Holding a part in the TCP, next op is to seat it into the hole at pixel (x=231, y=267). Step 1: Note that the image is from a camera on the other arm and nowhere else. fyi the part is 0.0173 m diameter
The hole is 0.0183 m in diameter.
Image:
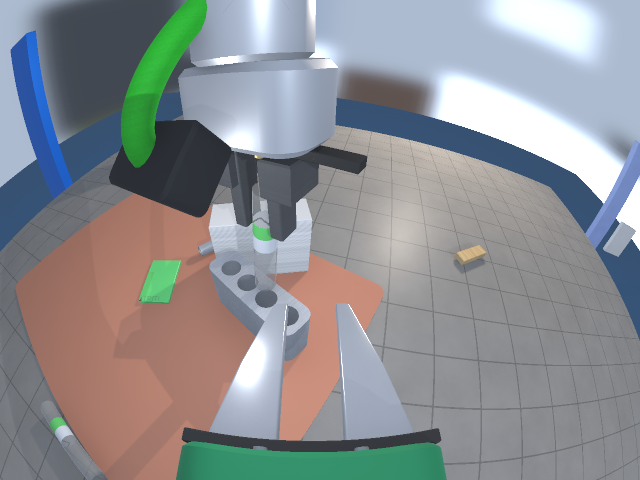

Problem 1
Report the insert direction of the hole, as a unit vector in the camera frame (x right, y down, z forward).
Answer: [-0.07, 0.73, 0.68]
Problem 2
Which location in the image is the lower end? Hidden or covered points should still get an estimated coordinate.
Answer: (265, 283)
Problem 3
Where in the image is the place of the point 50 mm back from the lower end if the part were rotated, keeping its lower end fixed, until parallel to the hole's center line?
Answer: (261, 238)
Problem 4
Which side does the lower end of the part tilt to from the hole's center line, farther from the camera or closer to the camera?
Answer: Farther
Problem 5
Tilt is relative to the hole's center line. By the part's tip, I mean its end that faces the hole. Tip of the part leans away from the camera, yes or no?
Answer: Yes
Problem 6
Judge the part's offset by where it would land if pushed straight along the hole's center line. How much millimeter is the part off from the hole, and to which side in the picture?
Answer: 27 mm to the right
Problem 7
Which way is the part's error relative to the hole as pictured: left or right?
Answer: Right
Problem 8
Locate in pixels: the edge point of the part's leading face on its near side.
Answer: (267, 290)
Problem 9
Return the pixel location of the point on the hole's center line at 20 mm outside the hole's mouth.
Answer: (227, 252)
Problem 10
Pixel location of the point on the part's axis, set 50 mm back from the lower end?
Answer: (265, 241)
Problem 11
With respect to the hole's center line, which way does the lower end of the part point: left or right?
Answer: Left
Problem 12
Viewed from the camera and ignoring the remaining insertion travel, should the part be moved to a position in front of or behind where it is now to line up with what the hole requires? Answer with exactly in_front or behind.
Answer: behind
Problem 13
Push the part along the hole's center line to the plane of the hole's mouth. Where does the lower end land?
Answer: (265, 285)
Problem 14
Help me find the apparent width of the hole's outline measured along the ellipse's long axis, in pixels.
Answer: 20 px
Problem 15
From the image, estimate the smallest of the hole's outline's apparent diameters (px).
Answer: 15 px
